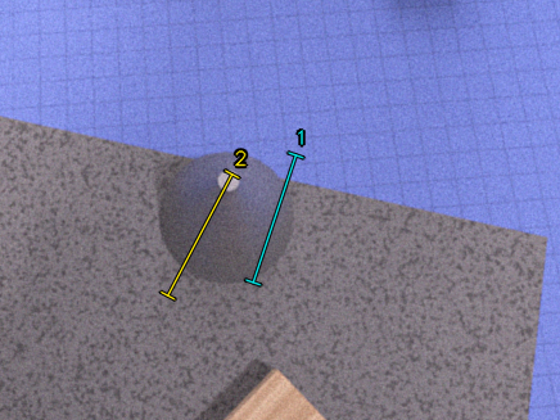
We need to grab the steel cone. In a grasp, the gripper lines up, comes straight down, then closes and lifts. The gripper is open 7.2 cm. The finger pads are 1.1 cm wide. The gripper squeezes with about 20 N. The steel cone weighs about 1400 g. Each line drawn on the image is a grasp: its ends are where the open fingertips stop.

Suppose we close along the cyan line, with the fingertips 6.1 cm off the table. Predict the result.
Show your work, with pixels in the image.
Open fingertips: (253, 282) and (295, 155)
Way in: clear.
Between the pads: nothing. They close 0.7 cm to the side of it.
Answer: The fingers miss it, and close on air.
